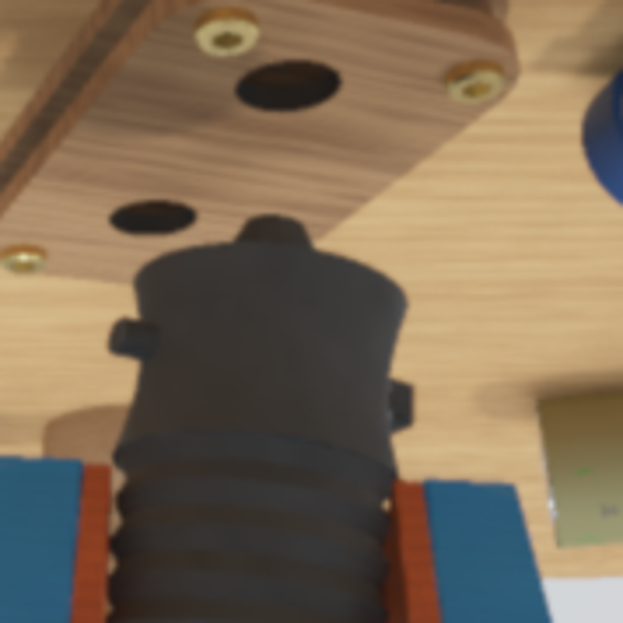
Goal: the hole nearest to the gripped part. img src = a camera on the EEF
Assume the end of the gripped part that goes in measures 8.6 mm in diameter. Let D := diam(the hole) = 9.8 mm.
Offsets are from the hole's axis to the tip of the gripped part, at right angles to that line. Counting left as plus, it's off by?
2 mm
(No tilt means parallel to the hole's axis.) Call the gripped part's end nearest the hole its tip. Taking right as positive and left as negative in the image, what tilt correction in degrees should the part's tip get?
-9°
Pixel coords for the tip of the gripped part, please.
(274, 226)
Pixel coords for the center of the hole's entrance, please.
(288, 87)
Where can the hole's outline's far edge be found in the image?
(290, 112)
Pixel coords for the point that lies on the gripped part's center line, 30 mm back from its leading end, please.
(247, 570)
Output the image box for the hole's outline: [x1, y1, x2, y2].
[234, 59, 341, 112]
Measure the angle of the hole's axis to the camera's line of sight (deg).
61°
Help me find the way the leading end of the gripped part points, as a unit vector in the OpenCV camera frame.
[0.11, -0.90, 0.42]
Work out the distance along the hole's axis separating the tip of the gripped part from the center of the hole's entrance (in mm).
14 mm
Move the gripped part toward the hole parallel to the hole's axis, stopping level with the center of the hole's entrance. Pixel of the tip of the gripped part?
(263, 88)
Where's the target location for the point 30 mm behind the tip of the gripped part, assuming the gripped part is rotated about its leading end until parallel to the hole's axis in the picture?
(304, 573)
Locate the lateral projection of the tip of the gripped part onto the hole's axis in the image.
(301, 225)
